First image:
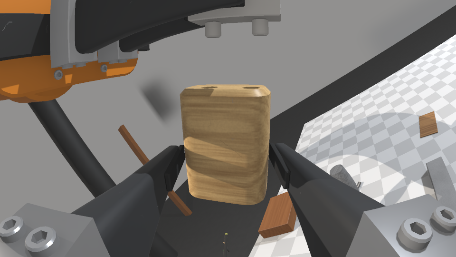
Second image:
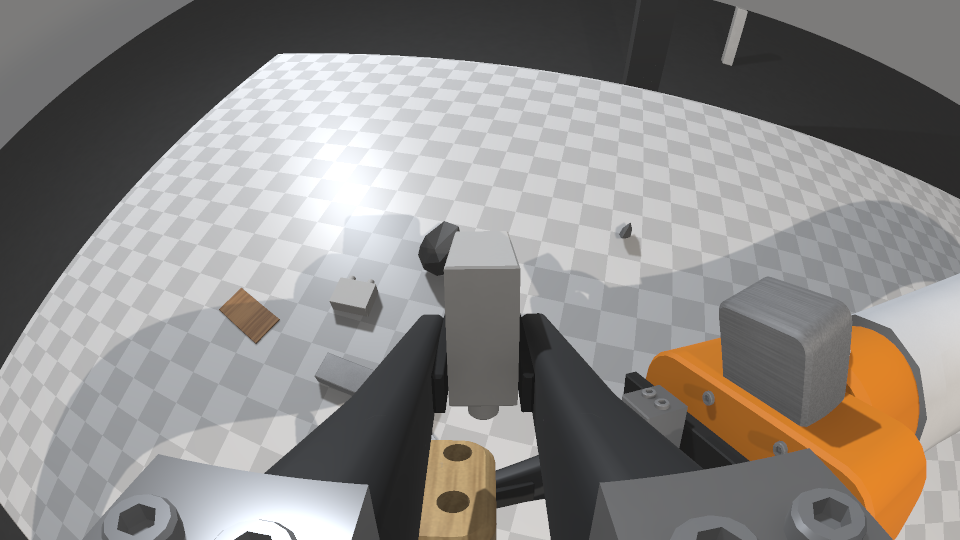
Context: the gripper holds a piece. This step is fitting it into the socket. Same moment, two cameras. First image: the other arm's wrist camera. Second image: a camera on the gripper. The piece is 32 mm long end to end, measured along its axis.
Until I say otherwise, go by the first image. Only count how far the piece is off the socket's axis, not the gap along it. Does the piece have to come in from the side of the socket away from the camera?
No
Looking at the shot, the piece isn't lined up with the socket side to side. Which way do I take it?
Left
